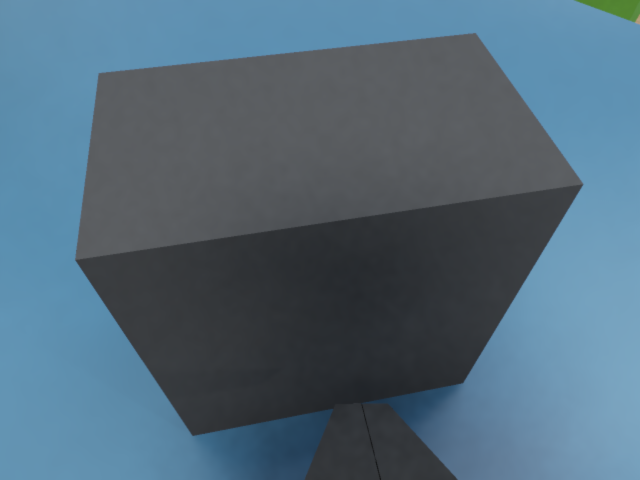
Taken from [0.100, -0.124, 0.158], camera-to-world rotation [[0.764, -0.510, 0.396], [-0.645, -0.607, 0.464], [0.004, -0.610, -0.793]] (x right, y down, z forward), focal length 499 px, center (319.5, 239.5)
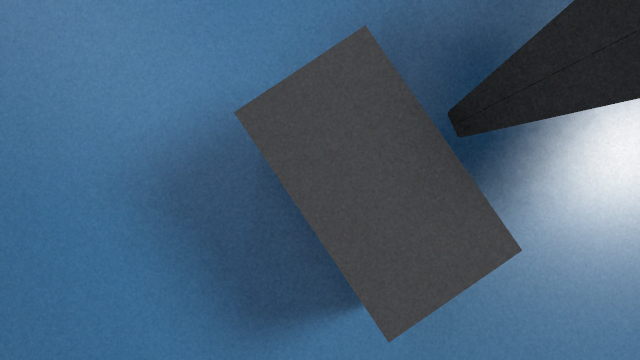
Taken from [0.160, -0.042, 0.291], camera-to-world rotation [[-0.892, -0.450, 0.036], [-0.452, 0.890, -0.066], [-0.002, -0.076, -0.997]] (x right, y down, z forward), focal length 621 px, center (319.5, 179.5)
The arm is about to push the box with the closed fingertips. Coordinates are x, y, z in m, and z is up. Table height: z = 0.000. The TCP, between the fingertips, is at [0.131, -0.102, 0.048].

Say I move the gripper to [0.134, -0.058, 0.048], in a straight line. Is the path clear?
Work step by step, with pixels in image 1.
Path of the gripper's tip: [360, 414] to [257, 278]
Height above the table: 0.048 m to 0.048 m
After 0.018 m, a finger hits the box at [295, 344].
Answer: No

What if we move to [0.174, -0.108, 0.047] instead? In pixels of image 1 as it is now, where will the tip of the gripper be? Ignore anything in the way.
[506, 323]

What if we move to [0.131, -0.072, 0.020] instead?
[285, 368]

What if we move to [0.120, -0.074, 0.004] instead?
[264, 412]

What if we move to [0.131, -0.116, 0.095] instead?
[459, 379]

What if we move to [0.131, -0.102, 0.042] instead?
[359, 422]

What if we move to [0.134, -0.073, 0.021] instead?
[295, 364]

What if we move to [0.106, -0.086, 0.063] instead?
[216, 410]
